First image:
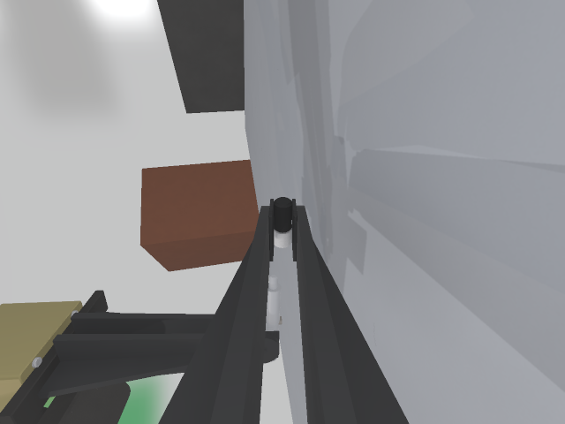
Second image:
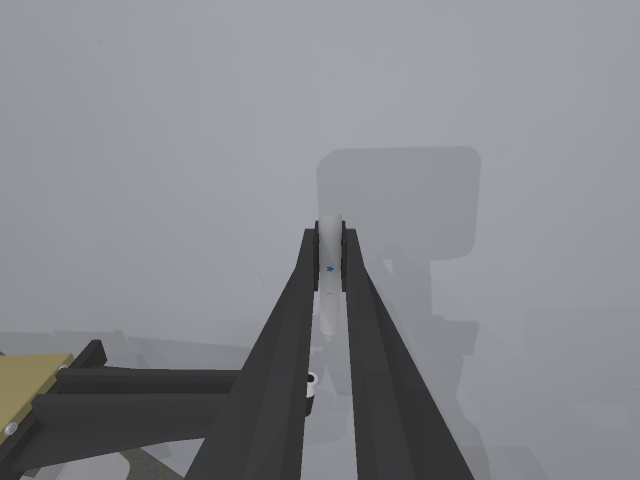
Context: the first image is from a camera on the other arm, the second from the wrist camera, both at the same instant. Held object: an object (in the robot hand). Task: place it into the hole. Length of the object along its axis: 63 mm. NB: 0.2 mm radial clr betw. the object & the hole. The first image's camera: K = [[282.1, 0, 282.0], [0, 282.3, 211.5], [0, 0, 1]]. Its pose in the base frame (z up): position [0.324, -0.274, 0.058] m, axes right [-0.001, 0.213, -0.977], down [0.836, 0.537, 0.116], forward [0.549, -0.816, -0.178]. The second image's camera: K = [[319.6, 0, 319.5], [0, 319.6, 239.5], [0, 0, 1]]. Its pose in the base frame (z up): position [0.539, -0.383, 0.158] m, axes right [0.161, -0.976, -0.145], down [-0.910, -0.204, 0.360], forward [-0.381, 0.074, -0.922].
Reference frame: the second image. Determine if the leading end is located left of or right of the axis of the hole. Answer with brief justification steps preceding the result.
Leading end at (329, 340), hole at (309, 378)
Gap along the axis ≈ 28.9 mm
Pushed straight in, it lands at (319, 386)
Its miss has a component of 11.7 px right
Scale that way ≈ 2.0 px/mm
Offset = 11.7 / 2.0 = 5.8 mm
So: right
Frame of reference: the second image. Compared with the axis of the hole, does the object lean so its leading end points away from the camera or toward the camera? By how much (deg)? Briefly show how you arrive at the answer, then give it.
If it were straight, the object would be seen about 50° from end-on
It's seen about 47° from end-on
Its tail end leans 50 - 47 = 3° toward the camera, so its leading end points away from the camera
So: away, 3°
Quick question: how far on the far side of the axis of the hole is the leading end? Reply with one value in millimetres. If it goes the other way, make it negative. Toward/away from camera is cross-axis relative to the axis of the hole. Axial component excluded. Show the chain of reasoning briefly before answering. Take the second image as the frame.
The second image: leading end at (329, 340), hole at (309, 378)
The first image: leading end at (273, 276), hole at (282, 242)
Let g be the gap along the axis, d the offset away from the second image's camera, and s the offset to the right in the second image
s ≈ 5.9 mm
In the second image it looks 17.3 mm out along the axis: 0.69 g + 0.73 d - 0.02 s = 17.3
In the first image it looks -4.5 mm across the axis (right is positive): 0.97 d - 0.23 s = -4.5
Solving: g = 28.7 mm, d = -3.2 mm
So: -3.2
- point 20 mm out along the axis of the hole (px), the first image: (281, 271)
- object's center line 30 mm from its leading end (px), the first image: (272, 317)
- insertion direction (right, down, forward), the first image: [0.02, -0.84, -0.55]
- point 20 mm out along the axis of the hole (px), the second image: (315, 347)
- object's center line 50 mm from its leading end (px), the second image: (330, 243)
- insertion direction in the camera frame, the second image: [-0.16, 0.90, 0.40]
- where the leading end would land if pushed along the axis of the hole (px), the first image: (273, 235)
